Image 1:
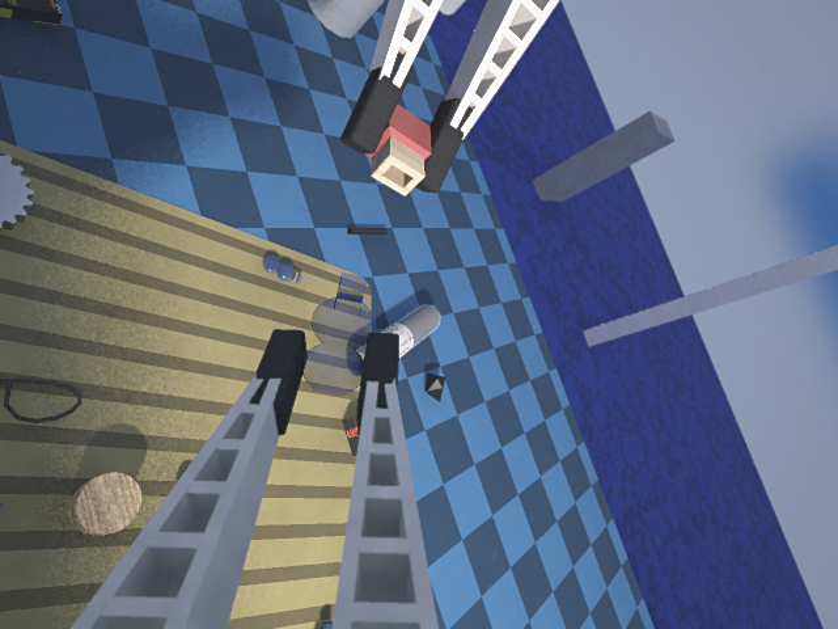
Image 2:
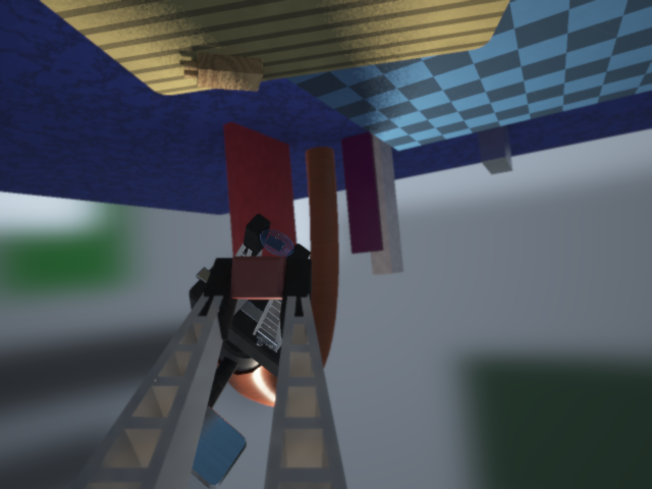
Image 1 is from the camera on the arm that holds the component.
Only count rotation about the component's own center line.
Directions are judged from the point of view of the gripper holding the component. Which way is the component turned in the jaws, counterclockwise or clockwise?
clockwise
